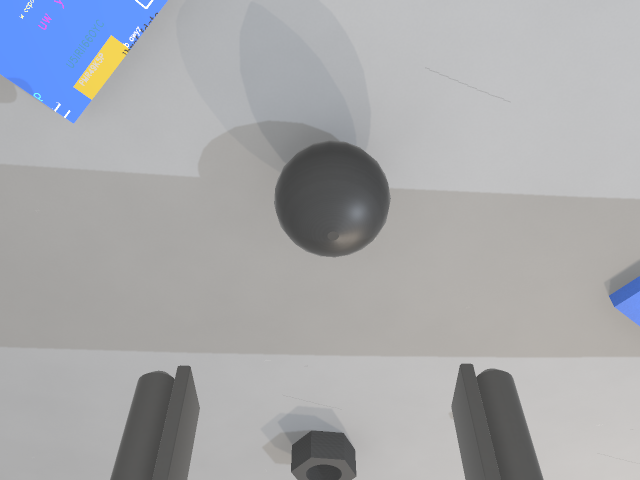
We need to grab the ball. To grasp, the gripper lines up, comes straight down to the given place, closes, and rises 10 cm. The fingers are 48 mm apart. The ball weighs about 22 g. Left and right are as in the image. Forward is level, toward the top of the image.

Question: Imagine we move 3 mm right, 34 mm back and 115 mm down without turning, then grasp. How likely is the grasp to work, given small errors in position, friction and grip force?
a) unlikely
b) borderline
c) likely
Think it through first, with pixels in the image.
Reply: Open fingertips: (265, 186) and (397, 185)
Their height above the table: 13 mm
Way in: clear.
The fingers overlap it by 28 mm from their tips.
Width at the pads: 41 mm
Once gripped, the pads press on it head-on.
Weight: about 22 g
Center of mass: (332, 199), 1 mm horizontally from the middle of where it's gripped
The pads can hold that.
Answer: c
